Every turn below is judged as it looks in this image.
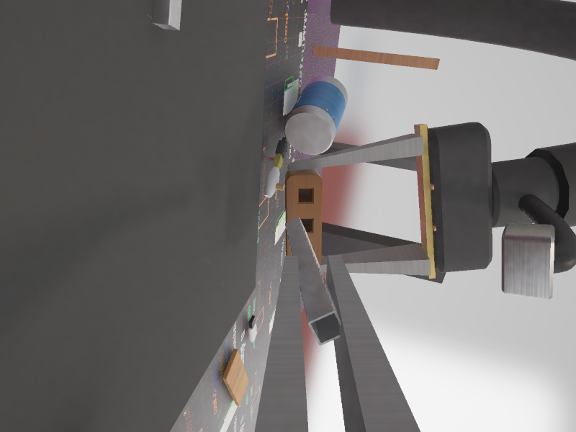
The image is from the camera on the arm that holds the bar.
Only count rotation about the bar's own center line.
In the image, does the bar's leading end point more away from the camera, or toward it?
Away

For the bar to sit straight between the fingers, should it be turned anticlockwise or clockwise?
Clockwise

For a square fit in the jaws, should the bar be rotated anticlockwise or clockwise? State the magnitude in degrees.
24° clockwise
